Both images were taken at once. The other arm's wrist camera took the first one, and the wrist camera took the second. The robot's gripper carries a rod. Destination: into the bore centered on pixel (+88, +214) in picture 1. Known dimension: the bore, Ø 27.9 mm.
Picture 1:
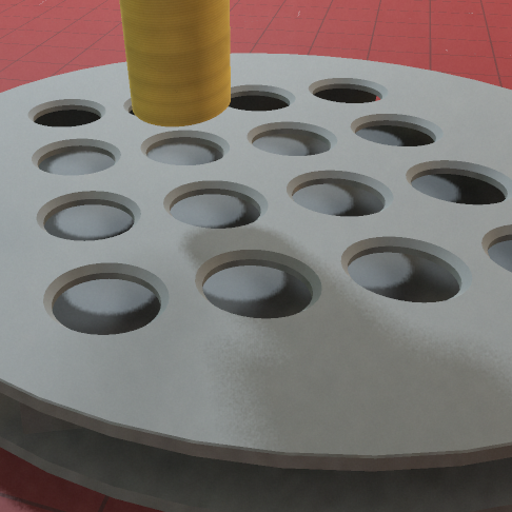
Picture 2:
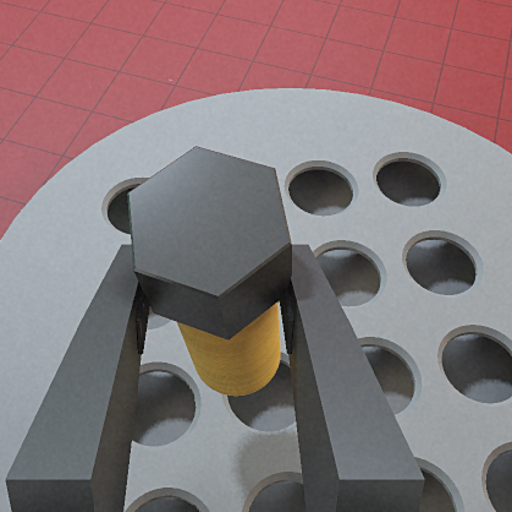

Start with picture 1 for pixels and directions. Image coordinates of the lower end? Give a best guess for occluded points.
(180,101)
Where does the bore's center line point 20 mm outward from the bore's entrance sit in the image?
(85,152)
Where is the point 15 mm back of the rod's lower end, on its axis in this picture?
(177,49)
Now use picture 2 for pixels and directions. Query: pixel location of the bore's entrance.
(155,404)
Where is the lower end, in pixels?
(236,352)
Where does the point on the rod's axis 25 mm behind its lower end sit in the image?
(229,322)
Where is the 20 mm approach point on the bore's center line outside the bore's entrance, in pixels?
(151,379)
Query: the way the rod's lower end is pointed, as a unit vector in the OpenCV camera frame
[0.10, 0.49, 0.86]
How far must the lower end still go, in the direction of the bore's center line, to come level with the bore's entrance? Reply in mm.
32.8 mm
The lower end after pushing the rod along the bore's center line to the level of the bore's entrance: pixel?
(234,395)
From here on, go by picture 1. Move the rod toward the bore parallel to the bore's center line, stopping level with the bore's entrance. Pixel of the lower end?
(177,207)
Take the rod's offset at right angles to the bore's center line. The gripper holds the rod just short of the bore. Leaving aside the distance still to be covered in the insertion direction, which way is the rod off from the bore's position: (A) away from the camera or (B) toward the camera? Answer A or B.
A
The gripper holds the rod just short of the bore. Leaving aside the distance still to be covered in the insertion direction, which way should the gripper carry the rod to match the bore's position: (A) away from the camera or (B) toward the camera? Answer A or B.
B
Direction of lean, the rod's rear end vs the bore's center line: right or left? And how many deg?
6° left
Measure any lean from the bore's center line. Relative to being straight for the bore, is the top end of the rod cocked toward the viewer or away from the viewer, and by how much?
Toward the viewer, 8°
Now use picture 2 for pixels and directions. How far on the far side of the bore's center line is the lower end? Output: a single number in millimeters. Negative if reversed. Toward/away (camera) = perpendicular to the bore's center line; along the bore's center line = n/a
1.2
